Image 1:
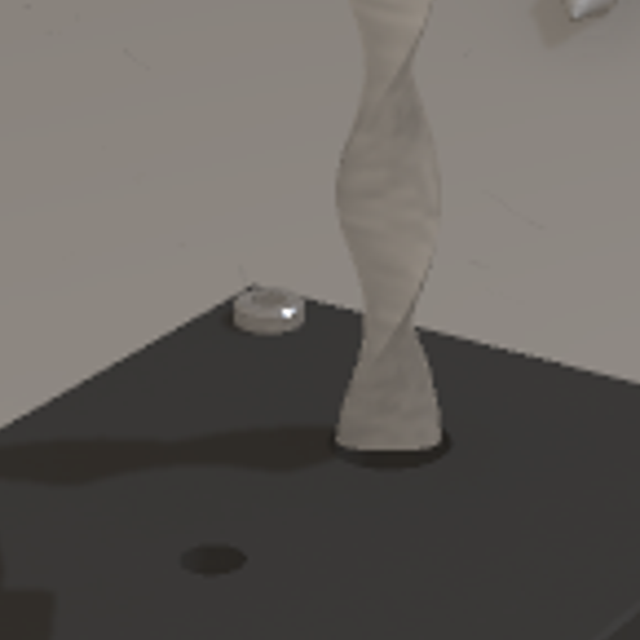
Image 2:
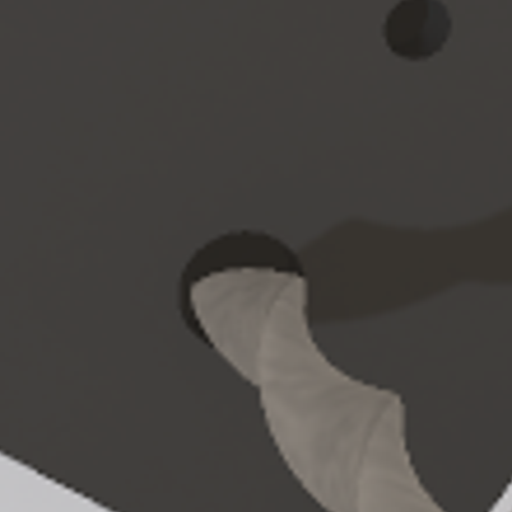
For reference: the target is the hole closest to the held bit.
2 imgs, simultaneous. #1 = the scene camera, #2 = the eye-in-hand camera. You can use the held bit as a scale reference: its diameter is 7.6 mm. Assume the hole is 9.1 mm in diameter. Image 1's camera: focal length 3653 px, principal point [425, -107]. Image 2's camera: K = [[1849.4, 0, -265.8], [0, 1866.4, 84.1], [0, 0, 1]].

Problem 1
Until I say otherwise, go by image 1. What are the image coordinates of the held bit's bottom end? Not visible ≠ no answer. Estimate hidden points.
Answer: [388, 441]

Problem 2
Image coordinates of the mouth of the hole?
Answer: [389, 442]

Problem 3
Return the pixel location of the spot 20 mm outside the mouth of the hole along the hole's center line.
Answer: [389, 185]

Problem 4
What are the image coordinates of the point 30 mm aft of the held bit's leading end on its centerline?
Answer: [387, 51]

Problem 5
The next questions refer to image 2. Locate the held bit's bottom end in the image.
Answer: [243, 291]

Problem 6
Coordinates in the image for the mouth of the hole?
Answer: [241, 291]

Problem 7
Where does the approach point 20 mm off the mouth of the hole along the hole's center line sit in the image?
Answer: [328, 413]

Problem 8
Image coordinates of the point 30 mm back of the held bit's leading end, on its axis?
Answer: [386, 491]

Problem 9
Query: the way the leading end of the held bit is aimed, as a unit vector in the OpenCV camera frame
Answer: [0.00, -0.26, 0.97]

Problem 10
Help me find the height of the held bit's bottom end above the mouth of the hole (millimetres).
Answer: 0.1 mm

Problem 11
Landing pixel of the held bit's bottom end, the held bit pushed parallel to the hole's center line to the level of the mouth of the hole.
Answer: [243, 290]

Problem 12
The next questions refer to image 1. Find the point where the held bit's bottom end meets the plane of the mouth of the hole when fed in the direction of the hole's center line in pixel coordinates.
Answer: [388, 442]

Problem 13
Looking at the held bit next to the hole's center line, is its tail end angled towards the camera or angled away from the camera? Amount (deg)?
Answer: 0°
